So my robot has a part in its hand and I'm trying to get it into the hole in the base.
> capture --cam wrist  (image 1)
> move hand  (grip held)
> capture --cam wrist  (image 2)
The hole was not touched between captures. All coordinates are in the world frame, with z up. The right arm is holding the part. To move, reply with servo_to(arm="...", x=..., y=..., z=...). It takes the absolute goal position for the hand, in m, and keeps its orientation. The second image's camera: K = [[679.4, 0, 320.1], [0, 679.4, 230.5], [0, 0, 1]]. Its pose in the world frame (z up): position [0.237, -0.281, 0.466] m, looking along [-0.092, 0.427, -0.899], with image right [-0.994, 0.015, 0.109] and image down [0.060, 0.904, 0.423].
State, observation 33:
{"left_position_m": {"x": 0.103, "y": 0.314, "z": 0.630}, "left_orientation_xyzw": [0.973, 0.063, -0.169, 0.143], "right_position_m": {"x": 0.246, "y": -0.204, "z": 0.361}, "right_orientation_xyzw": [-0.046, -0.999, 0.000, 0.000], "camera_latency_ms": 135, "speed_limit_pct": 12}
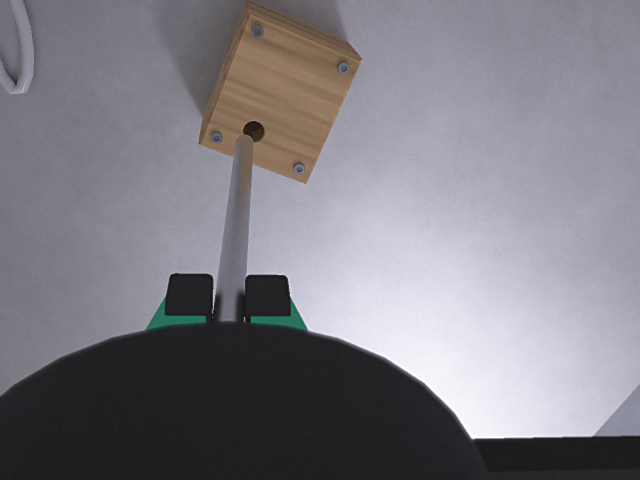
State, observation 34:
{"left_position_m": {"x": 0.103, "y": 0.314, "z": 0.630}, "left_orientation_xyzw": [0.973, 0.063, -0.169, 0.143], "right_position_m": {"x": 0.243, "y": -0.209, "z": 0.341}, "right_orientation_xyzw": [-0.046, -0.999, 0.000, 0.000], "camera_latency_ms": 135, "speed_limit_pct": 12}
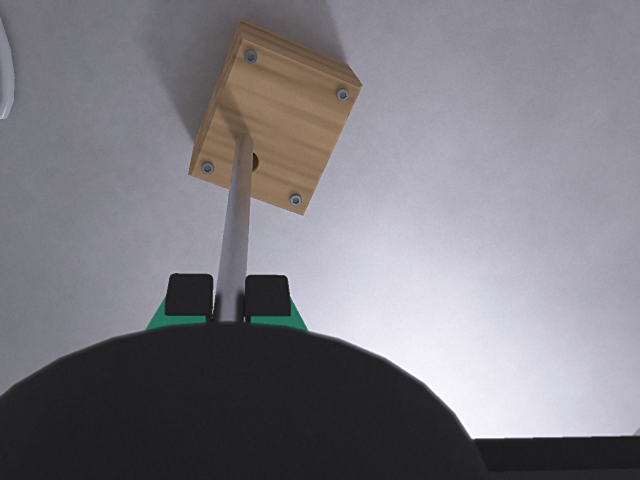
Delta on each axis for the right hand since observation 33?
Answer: {"x": -0.003, "y": -0.005, "z": -0.020}

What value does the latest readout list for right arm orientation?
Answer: [-0.046, -0.999, 0.000, 0.000]

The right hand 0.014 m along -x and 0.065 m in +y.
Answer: servo_to(arm="right", x=0.229, y=-0.144, z=0.341)
